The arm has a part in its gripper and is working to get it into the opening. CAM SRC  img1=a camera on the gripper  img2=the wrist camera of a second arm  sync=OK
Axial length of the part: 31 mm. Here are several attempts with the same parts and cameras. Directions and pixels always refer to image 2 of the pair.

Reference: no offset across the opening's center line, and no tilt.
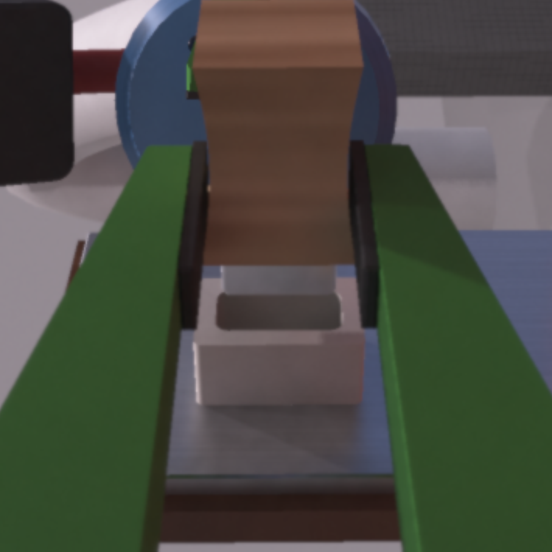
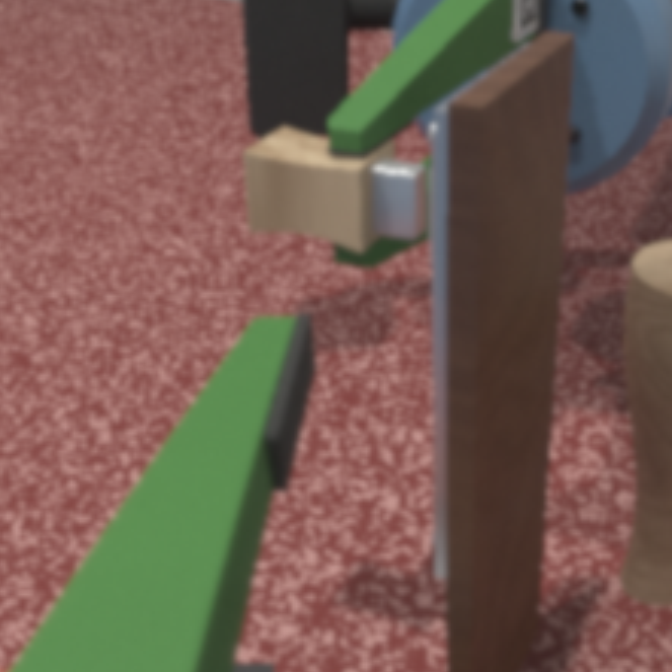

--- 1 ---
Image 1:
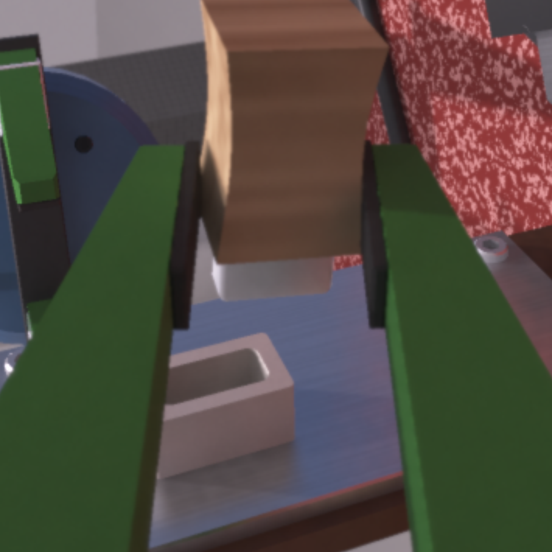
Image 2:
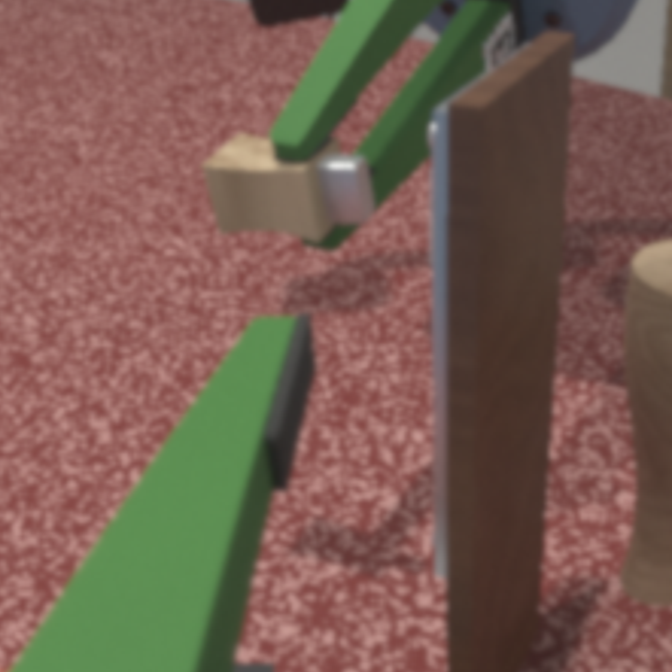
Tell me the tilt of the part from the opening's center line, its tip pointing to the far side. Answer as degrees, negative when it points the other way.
-2.1

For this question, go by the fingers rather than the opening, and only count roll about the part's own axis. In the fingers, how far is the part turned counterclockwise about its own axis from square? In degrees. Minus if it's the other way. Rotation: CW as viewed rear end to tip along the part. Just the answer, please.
12.9

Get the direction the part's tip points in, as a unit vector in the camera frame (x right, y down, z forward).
[0.95, 0.08, -0.32]
